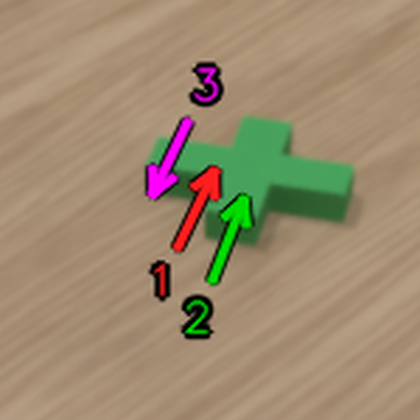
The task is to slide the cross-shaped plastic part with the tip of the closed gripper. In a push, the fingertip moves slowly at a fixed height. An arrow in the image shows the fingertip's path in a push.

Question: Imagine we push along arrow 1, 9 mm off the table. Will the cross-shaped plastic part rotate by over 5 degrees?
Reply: Yes.
